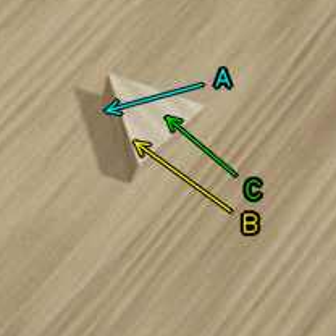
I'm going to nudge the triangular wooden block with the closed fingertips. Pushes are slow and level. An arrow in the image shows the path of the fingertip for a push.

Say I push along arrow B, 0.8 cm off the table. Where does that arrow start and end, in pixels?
From (230, 211) to (135, 142)

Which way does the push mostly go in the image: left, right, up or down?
left

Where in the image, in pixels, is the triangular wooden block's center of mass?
(146, 124)

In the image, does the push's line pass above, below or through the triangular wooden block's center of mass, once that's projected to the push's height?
Below it

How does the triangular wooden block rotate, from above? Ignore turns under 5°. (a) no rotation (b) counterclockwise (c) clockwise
c
